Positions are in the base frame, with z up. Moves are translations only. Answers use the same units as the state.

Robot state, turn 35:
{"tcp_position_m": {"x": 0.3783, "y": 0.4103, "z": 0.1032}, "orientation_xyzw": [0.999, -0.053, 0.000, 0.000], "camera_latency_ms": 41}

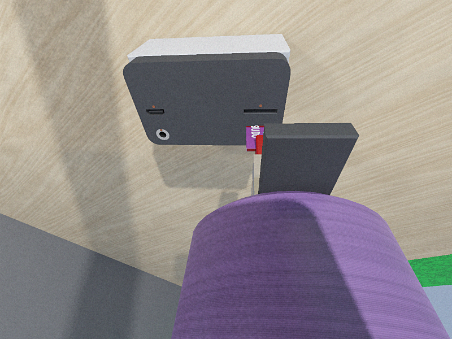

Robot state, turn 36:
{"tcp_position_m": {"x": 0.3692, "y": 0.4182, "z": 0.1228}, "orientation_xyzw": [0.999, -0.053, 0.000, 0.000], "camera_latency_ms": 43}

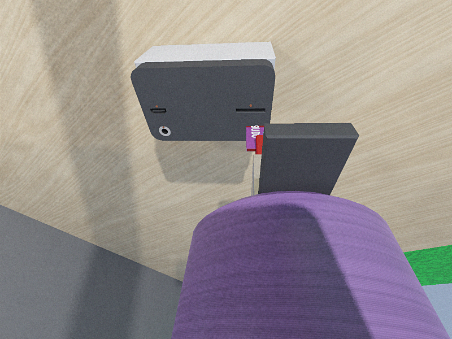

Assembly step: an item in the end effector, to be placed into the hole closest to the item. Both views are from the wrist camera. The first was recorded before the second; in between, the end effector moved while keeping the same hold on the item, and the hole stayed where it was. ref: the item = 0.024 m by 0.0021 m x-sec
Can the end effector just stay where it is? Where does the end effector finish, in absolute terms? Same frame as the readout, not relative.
{"x": 0.3692, "y": 0.4182, "z": 0.1228}

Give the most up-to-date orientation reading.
[0.999, -0.053, 0.000, 0.000]
